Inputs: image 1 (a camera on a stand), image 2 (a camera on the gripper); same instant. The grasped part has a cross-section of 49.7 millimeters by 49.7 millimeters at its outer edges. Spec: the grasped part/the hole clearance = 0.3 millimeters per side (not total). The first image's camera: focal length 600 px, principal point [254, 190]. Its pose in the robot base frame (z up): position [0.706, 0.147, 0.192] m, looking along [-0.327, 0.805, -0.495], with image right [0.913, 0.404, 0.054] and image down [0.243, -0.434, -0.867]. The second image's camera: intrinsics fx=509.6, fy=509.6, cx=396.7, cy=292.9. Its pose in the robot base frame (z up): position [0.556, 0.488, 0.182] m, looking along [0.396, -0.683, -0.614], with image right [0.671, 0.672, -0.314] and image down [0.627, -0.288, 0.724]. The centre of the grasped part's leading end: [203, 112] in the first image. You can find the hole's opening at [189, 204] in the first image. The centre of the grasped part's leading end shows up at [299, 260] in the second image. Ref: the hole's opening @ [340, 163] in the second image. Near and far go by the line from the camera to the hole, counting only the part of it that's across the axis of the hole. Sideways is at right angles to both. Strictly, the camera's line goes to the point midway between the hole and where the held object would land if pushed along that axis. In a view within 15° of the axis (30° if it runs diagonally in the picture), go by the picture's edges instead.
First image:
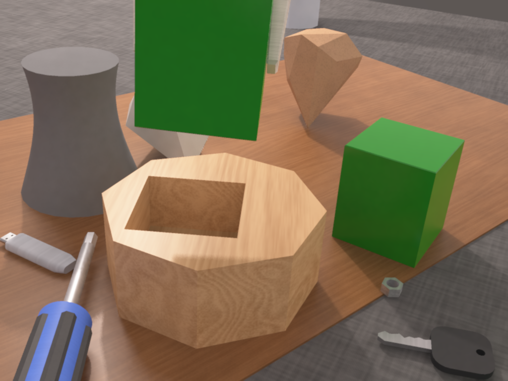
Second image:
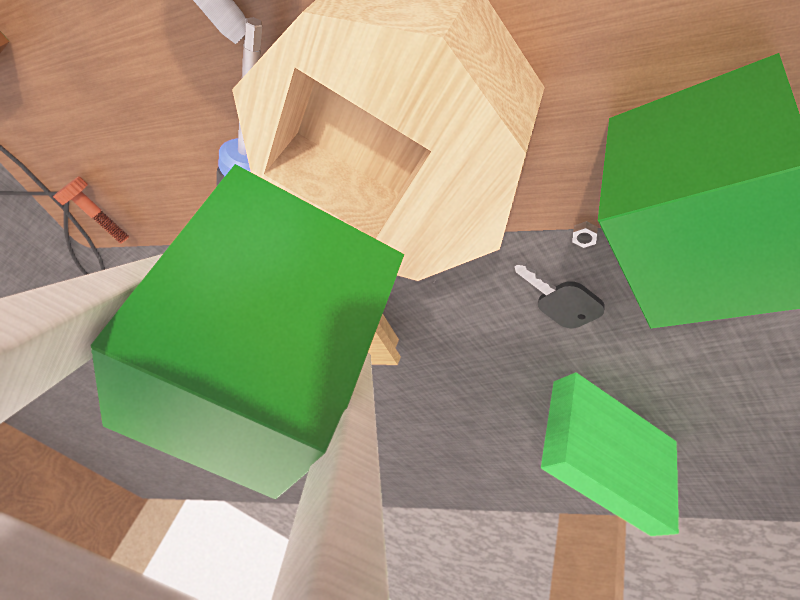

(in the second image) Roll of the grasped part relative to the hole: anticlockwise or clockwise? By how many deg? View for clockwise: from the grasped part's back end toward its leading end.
0°
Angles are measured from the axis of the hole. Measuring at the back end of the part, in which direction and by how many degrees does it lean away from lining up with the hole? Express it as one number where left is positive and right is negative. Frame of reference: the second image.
-3°
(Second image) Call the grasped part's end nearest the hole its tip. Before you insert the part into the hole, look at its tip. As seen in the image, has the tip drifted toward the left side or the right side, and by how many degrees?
The left side, 3 degrees
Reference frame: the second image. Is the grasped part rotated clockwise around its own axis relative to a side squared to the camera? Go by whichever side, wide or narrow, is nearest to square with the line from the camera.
no
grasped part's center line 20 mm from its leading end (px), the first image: [206, 68]
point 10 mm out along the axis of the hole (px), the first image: [189, 186]
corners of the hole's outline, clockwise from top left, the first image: [148, 175], [245, 183], [237, 238], [124, 229]
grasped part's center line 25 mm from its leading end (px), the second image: [263, 325]
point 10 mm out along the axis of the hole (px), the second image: [329, 180]
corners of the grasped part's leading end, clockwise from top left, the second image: [235, 162], [405, 253], [346, 332], [212, 266]
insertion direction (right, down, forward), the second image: [0.31, -0.72, 0.61]
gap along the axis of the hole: 47.4 mm
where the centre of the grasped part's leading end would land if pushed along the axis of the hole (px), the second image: [356, 170]
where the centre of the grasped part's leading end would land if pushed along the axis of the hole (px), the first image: [202, 204]
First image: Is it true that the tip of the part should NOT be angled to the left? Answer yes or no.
yes
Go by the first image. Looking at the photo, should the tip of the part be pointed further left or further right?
It should be pointed further right.
